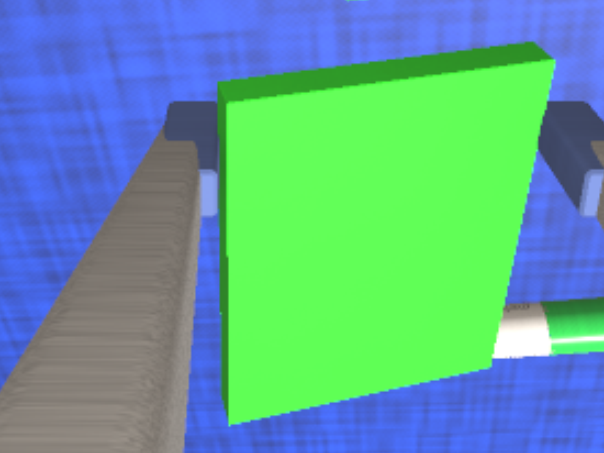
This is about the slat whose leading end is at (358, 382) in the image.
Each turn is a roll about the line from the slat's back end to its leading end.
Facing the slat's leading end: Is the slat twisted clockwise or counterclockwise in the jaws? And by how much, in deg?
clockwise, 14°
